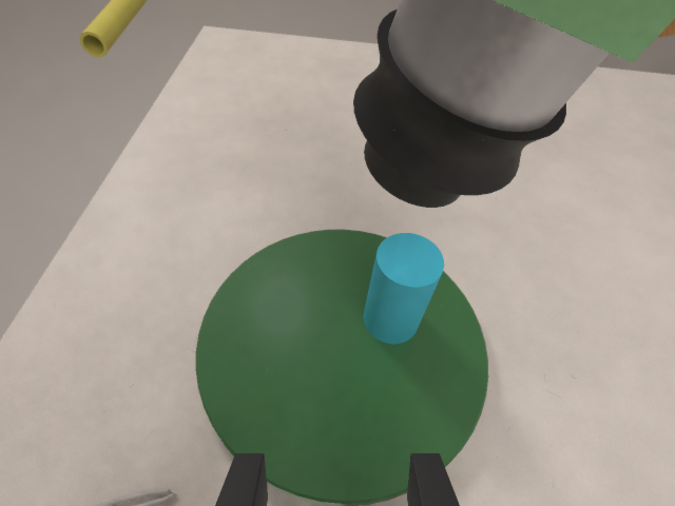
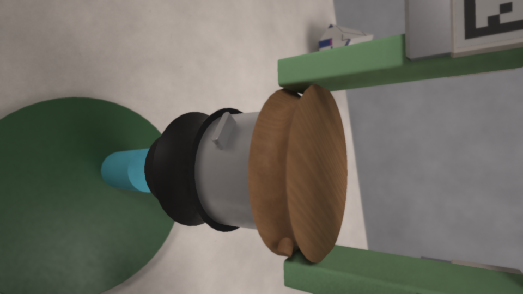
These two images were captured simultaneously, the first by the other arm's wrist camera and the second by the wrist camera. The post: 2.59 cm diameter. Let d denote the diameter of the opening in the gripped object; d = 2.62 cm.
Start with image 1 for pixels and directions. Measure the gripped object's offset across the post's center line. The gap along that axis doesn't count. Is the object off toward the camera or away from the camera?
away from the camera

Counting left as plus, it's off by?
7 mm

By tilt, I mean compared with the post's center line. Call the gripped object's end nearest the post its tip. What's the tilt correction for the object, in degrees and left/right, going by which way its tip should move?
13° right

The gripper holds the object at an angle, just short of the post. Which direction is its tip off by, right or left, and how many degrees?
Left, 13 degrees

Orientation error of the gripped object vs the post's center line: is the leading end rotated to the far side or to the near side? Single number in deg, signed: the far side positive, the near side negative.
1

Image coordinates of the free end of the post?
[410, 258]

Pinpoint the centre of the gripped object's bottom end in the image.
[415, 165]

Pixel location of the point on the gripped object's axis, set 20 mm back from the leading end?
[445, 113]

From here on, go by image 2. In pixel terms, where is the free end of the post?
[150, 170]

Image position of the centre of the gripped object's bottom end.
[174, 167]

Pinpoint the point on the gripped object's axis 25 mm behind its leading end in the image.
[215, 168]

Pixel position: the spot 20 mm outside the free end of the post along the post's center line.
[166, 170]

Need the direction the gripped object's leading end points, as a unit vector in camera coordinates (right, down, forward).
[-0.85, 0.02, 0.52]

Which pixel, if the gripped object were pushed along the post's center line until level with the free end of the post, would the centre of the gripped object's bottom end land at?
[137, 167]

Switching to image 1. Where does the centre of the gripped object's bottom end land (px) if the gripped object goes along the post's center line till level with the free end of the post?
[392, 249]

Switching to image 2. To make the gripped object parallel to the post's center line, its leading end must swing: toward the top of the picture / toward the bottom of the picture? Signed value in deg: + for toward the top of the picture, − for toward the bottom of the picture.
-1
